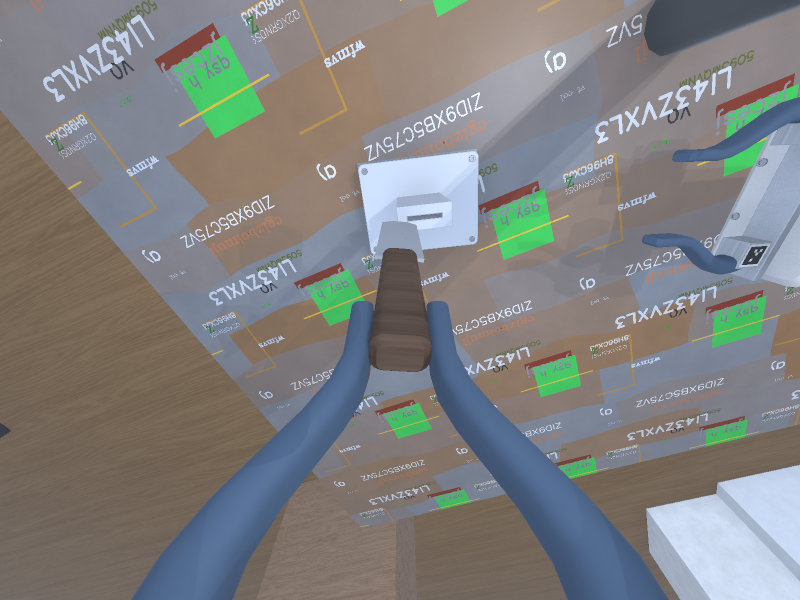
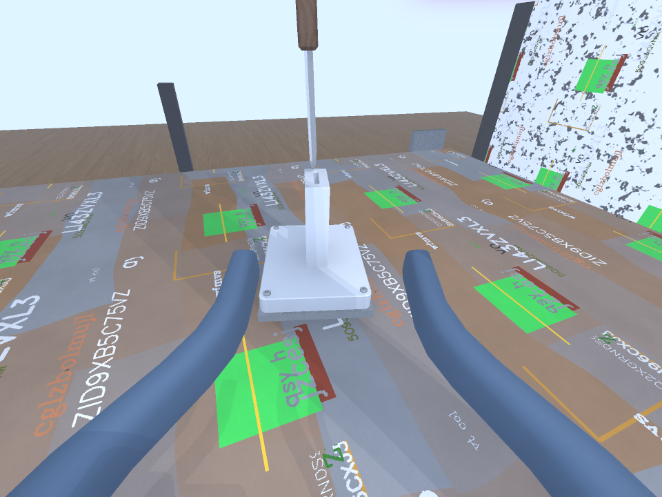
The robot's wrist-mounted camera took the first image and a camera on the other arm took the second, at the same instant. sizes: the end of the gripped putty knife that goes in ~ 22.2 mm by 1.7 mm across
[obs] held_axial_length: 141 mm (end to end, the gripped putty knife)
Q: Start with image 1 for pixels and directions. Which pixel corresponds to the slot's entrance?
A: (424, 217)
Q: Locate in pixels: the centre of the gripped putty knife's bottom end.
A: (399, 222)
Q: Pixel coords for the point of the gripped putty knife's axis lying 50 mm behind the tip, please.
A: (399, 243)
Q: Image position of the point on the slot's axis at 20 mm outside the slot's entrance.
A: (427, 222)
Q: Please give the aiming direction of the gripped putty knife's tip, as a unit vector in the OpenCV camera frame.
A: [0.00, -0.47, 0.88]
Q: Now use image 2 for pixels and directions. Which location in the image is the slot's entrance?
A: (316, 177)
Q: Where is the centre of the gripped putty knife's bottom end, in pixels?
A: (313, 167)
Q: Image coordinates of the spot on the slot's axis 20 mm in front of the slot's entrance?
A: (316, 148)
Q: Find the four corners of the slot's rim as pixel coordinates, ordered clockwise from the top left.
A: (313, 171), (317, 171), (319, 183), (314, 183)
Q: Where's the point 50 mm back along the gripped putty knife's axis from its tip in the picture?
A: (310, 92)
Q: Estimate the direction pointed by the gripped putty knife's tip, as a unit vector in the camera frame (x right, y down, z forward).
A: [0.01, 0.83, 0.56]
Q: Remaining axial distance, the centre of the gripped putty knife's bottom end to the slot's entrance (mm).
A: 1.6 mm
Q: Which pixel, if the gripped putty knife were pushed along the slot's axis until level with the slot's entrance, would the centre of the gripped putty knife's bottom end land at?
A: (313, 169)
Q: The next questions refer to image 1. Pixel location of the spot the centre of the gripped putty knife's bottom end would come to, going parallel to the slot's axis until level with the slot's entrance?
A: (399, 221)
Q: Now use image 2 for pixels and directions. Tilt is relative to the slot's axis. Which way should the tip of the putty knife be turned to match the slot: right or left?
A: Left
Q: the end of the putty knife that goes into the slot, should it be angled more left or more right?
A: left
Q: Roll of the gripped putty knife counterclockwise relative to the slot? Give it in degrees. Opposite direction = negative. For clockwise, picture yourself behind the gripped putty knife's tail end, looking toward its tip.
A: -11
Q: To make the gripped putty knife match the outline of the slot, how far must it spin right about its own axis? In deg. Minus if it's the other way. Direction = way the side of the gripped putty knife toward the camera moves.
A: +11
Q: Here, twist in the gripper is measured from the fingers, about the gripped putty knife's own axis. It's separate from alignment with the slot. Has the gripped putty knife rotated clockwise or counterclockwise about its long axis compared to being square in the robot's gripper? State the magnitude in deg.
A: clockwise, 5°
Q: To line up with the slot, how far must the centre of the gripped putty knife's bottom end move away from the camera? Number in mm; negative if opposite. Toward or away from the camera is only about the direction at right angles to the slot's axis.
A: -17.4
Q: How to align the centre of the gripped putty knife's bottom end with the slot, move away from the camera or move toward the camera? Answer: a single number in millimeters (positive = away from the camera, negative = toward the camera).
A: -17.4
